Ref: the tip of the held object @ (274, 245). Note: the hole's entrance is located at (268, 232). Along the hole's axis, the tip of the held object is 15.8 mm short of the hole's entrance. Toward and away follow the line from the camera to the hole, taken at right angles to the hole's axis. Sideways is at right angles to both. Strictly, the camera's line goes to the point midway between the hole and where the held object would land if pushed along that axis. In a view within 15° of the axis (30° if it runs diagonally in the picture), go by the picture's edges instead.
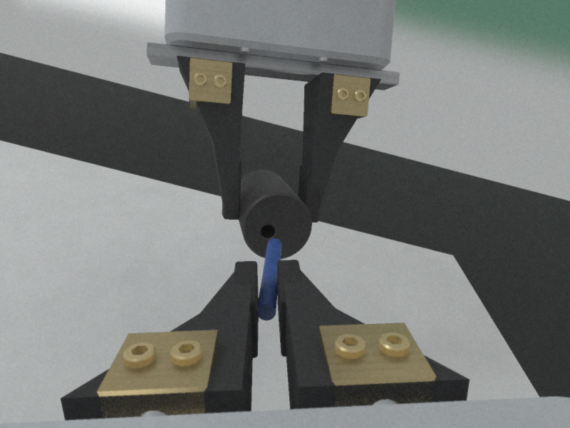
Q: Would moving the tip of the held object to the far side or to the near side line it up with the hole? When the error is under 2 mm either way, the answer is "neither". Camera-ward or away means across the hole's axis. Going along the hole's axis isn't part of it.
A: neither

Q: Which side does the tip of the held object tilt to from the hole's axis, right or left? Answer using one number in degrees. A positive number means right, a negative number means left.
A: 13.2
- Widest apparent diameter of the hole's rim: 14 px
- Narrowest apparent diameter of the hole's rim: 13 px
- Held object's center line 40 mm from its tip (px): (267, 301)
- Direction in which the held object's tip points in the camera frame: [0.02, -0.36, 0.93]
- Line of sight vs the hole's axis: 20.8 degrees
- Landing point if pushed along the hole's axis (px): (268, 232)
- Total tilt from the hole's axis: 13.2 degrees
